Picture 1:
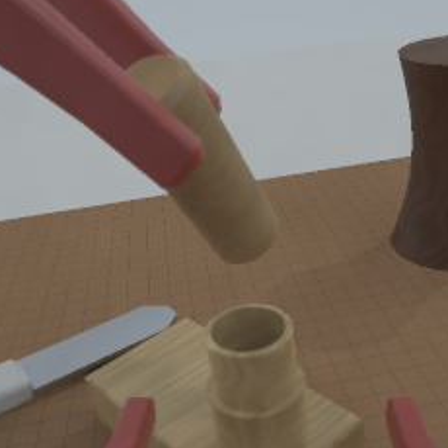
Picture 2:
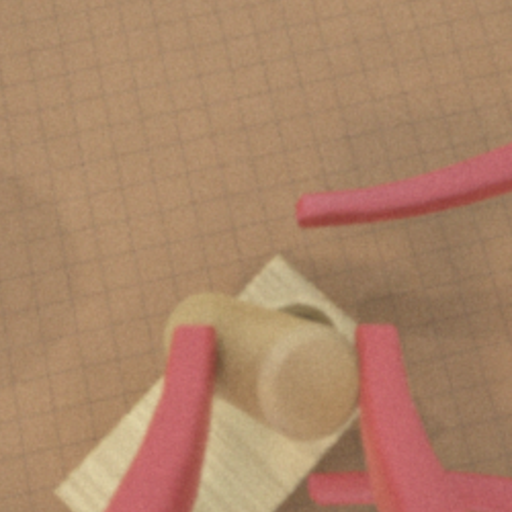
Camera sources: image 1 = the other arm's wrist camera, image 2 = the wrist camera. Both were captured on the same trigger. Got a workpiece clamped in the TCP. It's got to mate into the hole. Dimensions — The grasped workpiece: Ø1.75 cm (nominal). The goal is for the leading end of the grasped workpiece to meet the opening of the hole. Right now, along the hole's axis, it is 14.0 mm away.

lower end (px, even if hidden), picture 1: (248, 237)
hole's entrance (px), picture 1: (248, 328)
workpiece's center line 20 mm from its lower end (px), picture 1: (213, 186)
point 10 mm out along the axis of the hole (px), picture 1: (243, 292)
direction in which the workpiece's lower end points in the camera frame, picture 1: [0.35, 0.43, 0.83]
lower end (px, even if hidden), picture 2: (203, 335)
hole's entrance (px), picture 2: (298, 345)
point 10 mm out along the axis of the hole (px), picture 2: (298, 339)
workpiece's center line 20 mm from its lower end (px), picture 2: (243, 353)
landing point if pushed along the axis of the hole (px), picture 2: (209, 344)
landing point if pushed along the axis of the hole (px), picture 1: (254, 285)

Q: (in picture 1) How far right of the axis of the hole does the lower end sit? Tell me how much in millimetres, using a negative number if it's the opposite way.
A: 2.9

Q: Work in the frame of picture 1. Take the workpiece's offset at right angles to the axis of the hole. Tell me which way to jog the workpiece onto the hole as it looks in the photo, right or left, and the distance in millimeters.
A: Left, 2.9 millimeters

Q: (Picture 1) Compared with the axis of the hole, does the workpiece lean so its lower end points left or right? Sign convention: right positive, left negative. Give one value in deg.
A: 18

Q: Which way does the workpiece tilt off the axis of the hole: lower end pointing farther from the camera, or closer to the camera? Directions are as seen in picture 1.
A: farther

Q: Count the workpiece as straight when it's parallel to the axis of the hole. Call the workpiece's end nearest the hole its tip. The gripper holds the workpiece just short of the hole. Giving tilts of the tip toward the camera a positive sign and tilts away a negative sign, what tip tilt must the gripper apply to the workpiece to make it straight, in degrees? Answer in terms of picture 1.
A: +24°

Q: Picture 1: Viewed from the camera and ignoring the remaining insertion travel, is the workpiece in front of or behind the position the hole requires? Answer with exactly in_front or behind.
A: behind

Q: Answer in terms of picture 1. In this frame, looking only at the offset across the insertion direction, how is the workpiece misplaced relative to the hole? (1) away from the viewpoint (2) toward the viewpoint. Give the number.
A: 1

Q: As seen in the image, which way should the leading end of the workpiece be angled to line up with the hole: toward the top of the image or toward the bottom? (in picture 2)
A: bottom

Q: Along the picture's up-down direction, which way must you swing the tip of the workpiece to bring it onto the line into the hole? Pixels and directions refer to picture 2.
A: Downward
